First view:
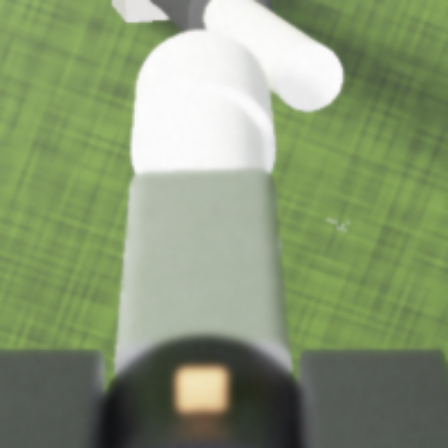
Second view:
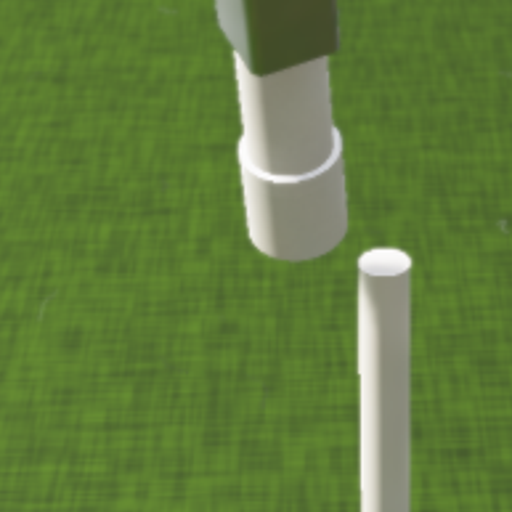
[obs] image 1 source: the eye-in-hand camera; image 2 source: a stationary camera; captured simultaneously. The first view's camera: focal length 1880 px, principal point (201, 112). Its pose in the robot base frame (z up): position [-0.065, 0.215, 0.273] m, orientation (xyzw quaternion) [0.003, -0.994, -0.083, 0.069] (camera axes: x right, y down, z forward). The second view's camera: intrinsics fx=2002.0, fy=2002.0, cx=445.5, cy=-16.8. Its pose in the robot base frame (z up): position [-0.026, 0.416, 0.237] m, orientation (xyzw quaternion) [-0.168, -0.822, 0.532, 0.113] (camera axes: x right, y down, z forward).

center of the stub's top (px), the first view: (308, 77)
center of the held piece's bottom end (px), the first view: (203, 92)
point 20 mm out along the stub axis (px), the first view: (360, 117)
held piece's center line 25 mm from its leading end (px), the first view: (203, 226)
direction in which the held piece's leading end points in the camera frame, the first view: [0.00, -0.37, 0.93]
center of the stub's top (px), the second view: (384, 262)
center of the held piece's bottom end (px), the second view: (298, 226)
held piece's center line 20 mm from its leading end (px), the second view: (284, 87)
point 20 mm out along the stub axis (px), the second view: (383, 102)
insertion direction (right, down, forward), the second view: [-0.01, 0.91, 0.41]
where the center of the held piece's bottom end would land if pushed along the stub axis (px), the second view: (300, 282)
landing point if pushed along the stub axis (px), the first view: (191, 79)
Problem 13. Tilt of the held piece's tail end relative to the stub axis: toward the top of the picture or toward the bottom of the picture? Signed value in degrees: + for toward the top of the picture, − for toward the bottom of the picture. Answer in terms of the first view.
-12
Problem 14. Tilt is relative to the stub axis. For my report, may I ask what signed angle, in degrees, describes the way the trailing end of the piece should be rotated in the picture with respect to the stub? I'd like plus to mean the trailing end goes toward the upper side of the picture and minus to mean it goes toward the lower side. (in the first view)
+12°
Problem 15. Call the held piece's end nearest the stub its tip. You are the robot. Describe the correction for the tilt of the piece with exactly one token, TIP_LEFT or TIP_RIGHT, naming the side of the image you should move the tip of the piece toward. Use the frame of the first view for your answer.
TIP_LEFT
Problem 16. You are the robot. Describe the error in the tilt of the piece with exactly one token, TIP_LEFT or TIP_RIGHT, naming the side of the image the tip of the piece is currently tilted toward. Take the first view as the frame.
TIP_RIGHT
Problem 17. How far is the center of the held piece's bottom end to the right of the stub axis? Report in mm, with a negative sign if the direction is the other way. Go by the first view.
-10.0
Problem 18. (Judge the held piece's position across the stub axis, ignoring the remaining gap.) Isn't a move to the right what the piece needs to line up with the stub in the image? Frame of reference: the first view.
Yes
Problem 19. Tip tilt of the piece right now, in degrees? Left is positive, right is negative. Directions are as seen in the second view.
-3°
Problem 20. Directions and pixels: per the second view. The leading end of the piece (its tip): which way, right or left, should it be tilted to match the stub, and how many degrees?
Left, 3°
